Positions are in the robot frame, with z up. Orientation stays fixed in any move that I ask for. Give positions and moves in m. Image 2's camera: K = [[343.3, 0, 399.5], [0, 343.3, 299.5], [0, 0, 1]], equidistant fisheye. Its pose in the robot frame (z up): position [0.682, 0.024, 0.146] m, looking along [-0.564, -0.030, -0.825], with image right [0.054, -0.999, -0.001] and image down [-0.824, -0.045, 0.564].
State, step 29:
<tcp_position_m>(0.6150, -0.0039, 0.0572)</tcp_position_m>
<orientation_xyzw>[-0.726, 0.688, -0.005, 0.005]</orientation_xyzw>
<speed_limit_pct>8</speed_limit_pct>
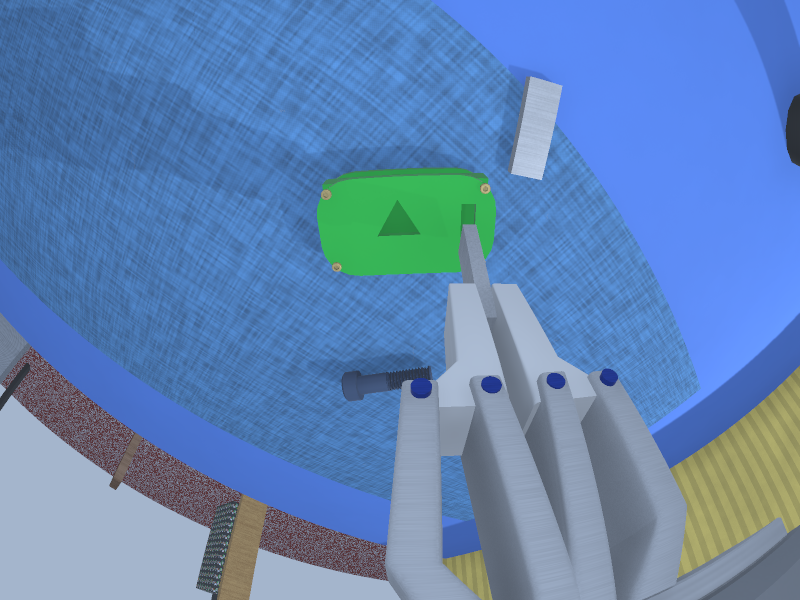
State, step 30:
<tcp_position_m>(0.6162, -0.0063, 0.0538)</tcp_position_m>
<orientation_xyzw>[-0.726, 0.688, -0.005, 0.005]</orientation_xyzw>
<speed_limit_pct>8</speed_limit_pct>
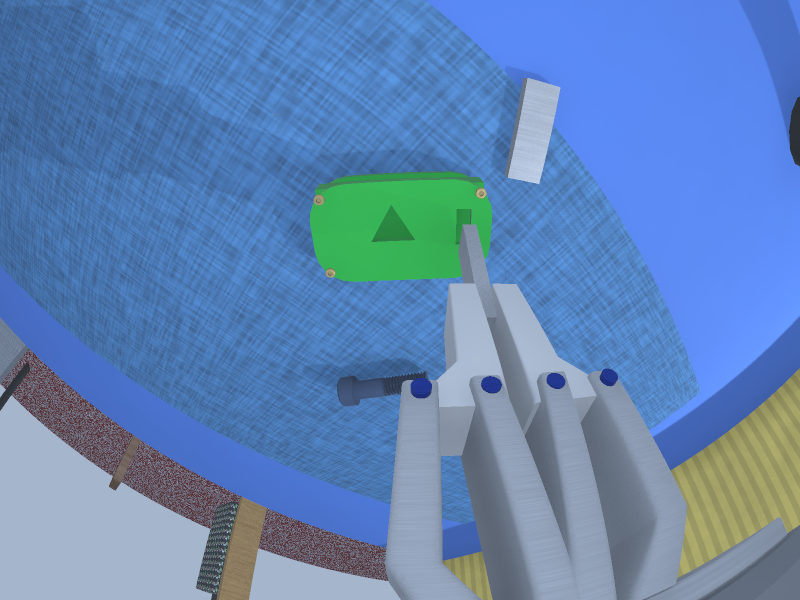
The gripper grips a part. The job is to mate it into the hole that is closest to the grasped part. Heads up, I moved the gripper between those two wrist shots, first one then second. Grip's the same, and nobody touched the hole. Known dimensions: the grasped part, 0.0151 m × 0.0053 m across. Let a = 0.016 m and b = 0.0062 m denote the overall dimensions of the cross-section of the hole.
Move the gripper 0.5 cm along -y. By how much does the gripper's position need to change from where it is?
(0.0000, -0.0050, 0.0000)
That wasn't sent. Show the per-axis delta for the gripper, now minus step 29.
(0.0012, -0.0024, -0.0034)
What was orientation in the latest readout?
[-0.726, 0.688, -0.005, 0.005]
